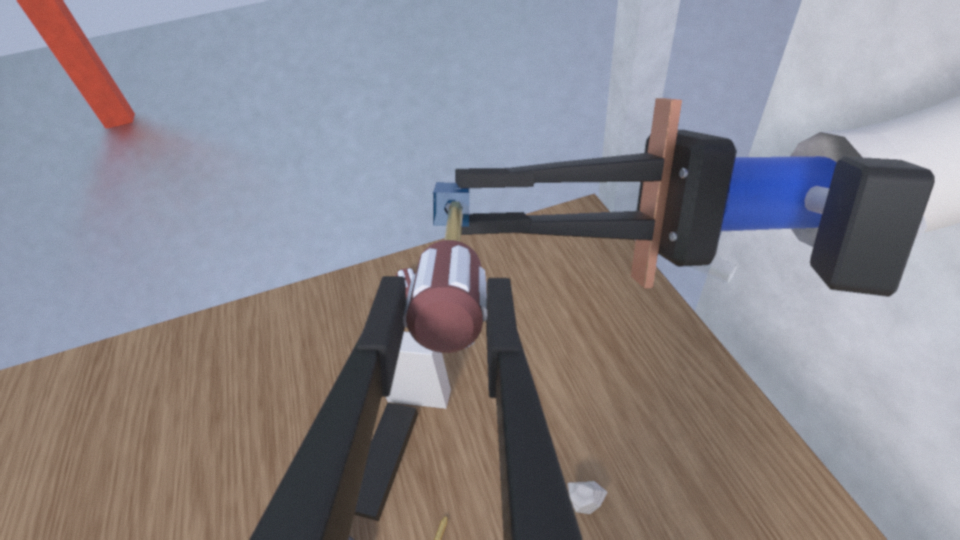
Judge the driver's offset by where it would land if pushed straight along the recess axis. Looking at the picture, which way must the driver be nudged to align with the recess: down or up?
Down
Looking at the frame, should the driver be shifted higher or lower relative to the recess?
Lower
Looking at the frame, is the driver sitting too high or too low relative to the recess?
Too high
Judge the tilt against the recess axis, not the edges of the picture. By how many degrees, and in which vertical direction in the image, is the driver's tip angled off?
5° up
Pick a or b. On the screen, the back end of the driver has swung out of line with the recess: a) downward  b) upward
a
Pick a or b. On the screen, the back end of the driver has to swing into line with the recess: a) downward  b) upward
b
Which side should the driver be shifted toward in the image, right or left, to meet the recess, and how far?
Left, 2.4 mm
